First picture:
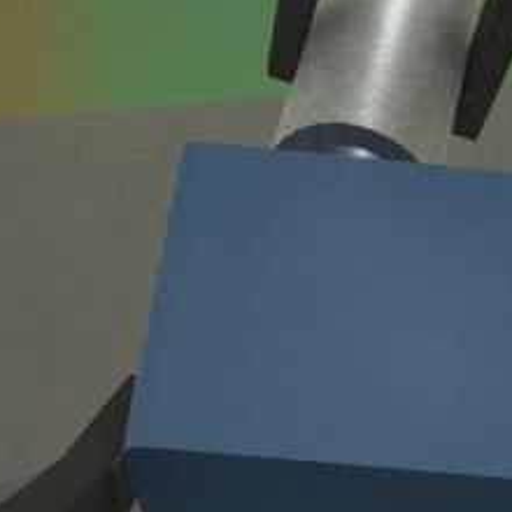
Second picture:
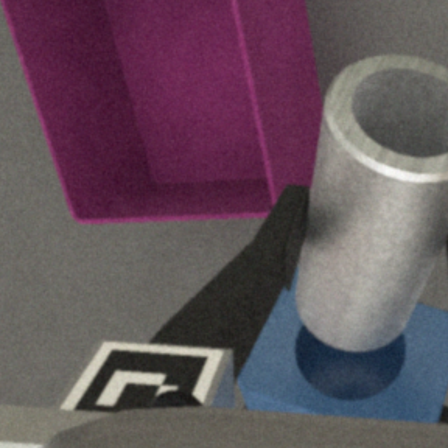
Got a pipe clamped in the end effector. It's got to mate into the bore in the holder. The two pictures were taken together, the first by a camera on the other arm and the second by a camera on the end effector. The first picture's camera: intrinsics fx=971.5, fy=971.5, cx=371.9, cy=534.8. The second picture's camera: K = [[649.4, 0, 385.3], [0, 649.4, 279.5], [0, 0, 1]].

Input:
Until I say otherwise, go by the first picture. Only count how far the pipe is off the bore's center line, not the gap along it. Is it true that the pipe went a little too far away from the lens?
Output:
Yes
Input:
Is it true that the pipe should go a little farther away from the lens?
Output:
No
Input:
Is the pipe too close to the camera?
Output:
No.
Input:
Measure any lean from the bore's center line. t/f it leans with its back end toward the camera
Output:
false
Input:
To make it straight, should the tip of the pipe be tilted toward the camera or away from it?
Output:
The tip should be tilted 3° away from the camera.
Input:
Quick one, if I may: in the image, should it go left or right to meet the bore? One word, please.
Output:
right
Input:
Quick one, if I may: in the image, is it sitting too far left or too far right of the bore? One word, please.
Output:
left
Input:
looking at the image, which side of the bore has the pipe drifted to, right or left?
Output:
left
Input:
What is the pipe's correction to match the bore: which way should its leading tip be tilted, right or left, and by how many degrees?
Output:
Right, 7 degrees
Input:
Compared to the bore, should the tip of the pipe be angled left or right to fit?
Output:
Right.
